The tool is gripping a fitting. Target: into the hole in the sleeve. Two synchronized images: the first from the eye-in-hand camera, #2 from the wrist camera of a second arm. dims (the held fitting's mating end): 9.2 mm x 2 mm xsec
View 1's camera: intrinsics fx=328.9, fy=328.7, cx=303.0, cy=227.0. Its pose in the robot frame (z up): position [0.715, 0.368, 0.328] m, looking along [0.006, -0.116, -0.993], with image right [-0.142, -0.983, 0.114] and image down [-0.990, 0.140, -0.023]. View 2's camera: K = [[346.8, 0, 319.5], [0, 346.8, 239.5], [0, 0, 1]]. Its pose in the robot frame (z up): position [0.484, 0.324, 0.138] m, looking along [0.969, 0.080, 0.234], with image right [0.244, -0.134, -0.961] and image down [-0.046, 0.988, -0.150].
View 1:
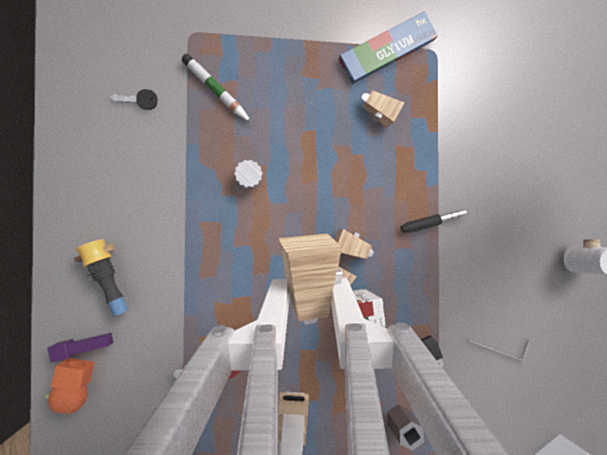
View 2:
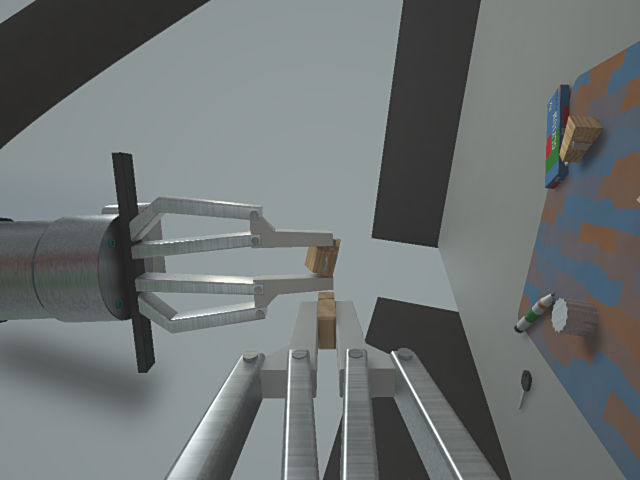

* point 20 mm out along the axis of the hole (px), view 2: (326, 289)
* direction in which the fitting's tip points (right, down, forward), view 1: [0.02, 0.96, 0.28]
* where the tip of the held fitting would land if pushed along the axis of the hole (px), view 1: (304, 399)
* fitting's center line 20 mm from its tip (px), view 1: (309, 283)

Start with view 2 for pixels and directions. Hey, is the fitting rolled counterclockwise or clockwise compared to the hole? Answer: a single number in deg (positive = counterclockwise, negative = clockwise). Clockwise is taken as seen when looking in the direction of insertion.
15

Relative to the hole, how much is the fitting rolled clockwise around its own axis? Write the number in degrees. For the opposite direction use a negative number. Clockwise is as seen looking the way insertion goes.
-15
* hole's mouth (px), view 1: (293, 398)
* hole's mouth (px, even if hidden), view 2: (326, 306)
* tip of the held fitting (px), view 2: (325, 266)

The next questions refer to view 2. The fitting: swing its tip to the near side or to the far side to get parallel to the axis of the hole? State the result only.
far side

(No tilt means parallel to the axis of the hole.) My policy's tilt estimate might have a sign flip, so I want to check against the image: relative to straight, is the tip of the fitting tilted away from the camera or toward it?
The tip is tilted toward the camera.
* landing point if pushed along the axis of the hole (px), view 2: (326, 296)

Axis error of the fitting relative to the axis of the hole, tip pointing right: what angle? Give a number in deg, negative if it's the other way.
3

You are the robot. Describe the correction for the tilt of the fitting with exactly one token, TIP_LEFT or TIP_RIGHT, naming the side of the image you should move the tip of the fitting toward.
TIP_LEFT
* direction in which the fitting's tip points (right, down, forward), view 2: [0.04, 0.17, -0.99]

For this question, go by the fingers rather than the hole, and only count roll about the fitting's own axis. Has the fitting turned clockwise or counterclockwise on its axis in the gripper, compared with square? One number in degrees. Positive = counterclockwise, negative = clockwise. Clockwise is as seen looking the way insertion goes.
15
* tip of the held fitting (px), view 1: (310, 323)

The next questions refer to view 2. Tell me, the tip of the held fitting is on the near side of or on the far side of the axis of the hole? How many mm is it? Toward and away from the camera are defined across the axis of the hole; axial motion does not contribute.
near side, 4.9 mm

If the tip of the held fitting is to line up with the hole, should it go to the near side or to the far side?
far side
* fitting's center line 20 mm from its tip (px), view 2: (323, 258)

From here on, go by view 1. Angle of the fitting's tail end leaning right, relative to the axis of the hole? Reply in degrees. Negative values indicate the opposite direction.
-5

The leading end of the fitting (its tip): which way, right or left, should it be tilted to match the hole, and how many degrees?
Left, 5°
